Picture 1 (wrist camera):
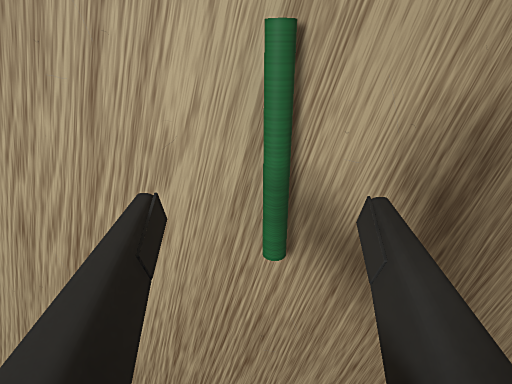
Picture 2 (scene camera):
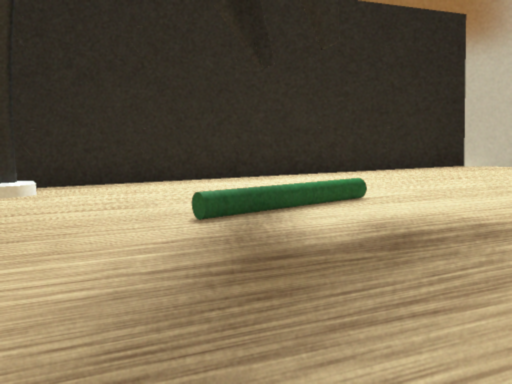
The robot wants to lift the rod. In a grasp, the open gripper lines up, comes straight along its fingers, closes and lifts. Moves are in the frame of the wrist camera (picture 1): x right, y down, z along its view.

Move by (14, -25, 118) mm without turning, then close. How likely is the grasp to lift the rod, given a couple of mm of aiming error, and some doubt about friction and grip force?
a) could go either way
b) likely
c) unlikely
a

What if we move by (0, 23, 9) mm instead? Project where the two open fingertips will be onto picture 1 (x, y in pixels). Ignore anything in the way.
(169, 259) and (354, 262)

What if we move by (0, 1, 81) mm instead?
(199, 202) and (319, 204)

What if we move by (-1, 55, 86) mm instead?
(199, 283) and (316, 285)

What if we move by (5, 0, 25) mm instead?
(189, 204) and (354, 207)

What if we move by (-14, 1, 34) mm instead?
(155, 205) and (310, 207)

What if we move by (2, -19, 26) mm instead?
(183, 163) and (347, 166)
